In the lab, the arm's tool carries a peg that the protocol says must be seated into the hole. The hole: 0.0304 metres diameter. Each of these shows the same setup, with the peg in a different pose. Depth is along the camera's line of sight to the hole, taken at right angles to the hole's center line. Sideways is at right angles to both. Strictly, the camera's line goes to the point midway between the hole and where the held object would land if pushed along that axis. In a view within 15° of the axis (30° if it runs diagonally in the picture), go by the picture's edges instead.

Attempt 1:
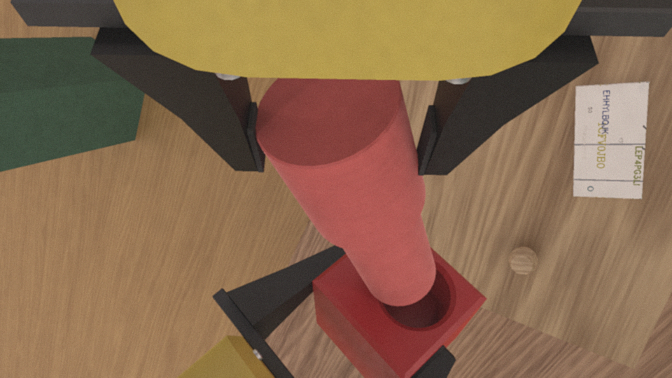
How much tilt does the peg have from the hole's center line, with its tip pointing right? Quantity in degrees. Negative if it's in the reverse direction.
15
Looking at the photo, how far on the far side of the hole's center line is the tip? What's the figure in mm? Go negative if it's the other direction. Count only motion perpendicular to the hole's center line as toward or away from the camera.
2.6
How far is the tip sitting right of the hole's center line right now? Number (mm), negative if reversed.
-9.0

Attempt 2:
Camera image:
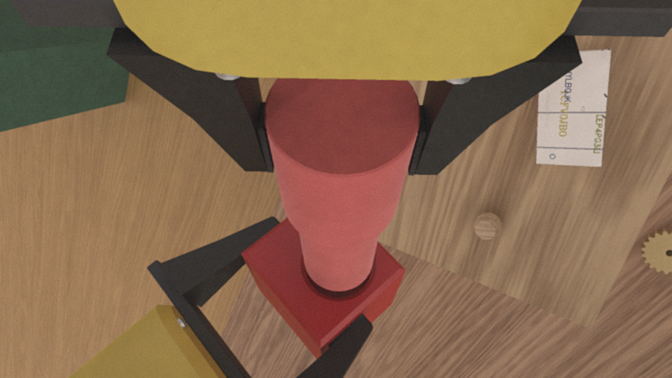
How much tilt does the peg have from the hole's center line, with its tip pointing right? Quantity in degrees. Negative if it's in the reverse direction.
0
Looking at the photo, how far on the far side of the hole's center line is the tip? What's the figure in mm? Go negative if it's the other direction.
0.0
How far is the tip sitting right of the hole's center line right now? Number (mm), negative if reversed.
0.0

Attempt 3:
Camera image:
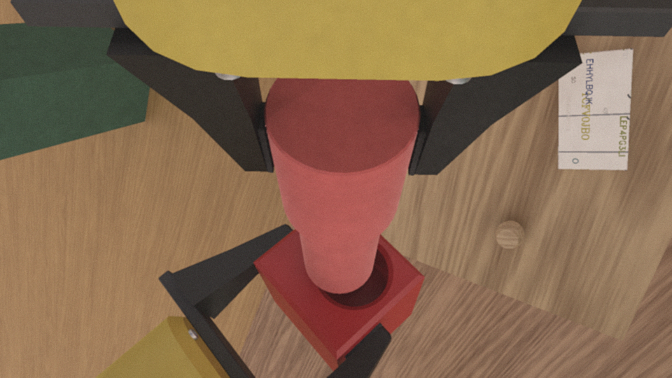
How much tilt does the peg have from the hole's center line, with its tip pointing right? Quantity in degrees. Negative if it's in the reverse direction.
-2
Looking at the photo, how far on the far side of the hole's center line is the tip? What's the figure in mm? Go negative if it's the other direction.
4.8
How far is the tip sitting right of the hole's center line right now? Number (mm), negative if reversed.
-6.2

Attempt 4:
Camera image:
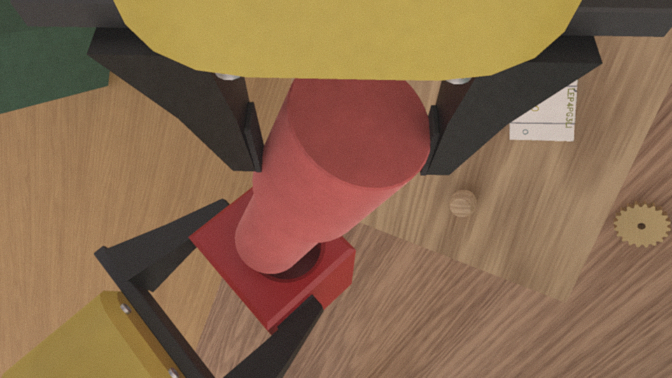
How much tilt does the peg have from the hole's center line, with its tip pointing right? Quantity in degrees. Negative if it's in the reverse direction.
-17
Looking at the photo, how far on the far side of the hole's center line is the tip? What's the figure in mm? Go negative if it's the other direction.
2.8
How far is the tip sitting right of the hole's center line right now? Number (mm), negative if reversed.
-6.7

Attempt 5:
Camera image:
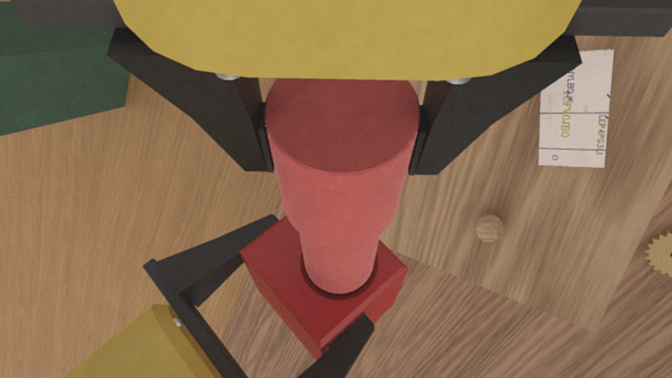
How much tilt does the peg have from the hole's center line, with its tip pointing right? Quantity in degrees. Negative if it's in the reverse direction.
0
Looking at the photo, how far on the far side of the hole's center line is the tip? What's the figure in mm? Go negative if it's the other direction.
0.0
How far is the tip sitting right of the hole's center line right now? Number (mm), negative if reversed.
0.0
